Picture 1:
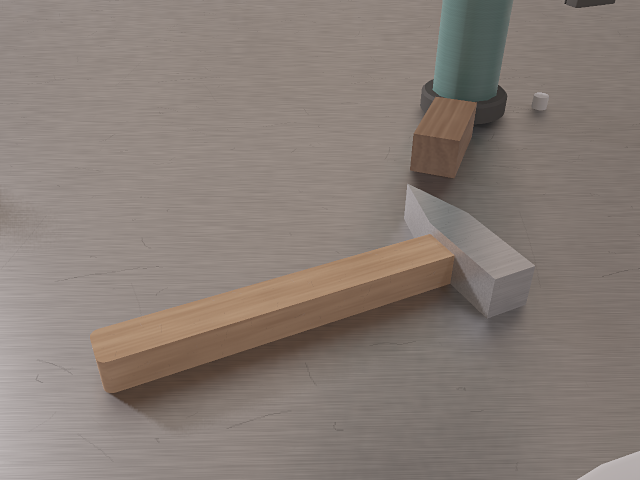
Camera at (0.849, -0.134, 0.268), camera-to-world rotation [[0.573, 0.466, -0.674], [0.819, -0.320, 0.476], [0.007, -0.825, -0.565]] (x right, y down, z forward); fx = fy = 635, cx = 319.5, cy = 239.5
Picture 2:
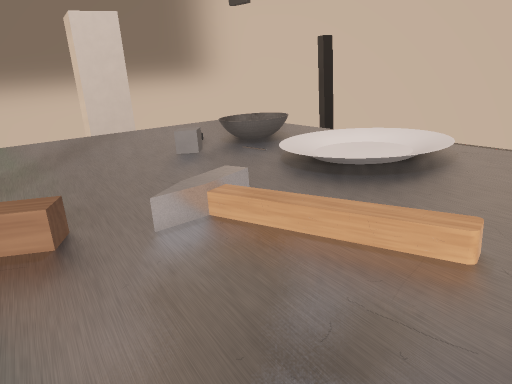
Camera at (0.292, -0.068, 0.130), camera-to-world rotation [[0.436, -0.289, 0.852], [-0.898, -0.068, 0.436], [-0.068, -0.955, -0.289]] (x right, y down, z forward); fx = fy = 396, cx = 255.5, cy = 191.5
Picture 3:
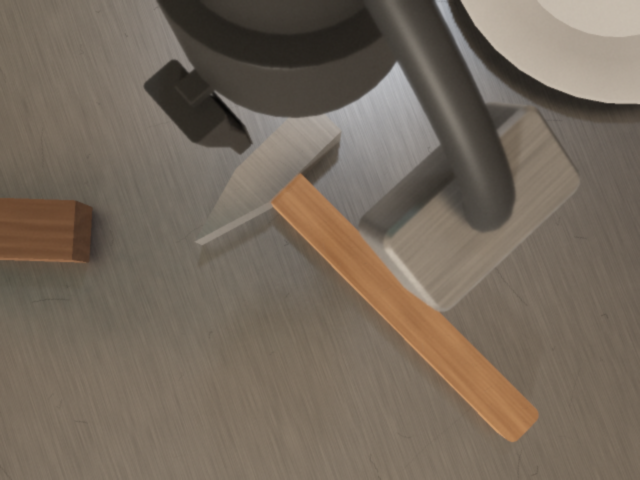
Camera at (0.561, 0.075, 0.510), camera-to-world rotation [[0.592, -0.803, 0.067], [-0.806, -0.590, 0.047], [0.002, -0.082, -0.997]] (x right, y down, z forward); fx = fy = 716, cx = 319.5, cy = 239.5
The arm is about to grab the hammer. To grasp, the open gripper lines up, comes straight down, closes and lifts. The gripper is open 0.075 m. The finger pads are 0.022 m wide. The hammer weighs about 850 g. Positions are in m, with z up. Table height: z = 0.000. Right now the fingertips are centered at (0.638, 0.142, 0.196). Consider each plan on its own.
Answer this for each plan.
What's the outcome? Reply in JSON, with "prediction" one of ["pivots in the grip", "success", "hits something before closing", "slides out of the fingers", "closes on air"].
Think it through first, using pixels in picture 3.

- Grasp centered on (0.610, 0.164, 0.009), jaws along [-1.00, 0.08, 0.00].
Open fingertips: (222, 207) and (292, 127)
Their height above the table: 0.009 m
Way in: a finger hits the hammer at (229, 213).
Answer: {"prediction": "hits something before closing"}

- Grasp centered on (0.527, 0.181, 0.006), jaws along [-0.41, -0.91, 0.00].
Open fingertips: (143, 201) and (194, 293)
Their height above the table: 0.006 m
Way in: clear.
Between the pads: nothing. They close 0.009 m to the side of it.
Answer: {"prediction": "closes on air"}
